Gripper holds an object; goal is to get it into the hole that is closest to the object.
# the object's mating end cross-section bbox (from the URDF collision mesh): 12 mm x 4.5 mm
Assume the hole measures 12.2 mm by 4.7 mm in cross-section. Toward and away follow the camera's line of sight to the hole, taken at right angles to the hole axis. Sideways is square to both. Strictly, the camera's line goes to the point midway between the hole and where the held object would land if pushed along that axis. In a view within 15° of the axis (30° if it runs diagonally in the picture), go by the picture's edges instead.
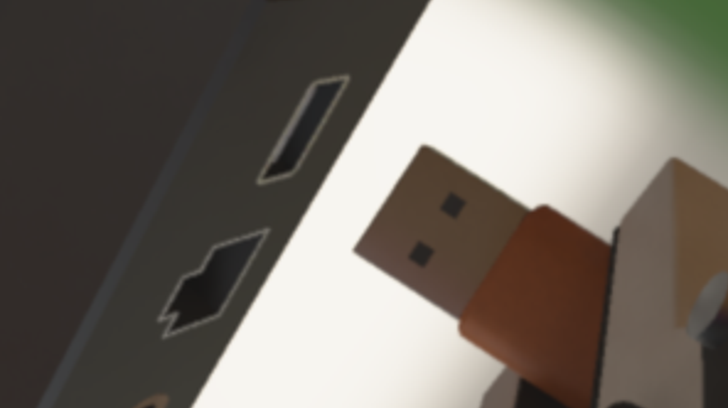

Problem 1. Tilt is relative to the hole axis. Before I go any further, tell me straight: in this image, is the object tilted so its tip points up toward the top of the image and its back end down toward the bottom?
No
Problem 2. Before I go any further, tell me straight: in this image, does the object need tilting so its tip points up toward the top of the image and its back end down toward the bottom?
Yes
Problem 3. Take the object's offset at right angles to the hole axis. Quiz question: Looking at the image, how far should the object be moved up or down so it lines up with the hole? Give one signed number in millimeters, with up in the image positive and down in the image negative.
-1 mm
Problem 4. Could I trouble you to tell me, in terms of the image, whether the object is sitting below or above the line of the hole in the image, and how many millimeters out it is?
Above, 1 mm
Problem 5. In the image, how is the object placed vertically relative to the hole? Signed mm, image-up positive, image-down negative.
+1 mm
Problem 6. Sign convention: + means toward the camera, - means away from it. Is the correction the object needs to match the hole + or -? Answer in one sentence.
The correction is -.
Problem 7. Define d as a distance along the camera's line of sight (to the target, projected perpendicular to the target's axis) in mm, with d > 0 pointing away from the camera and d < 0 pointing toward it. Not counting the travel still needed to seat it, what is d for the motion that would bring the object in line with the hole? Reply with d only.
3
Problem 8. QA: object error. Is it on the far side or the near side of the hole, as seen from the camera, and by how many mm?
Near side, 3 mm
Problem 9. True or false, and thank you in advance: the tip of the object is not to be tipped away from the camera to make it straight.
False
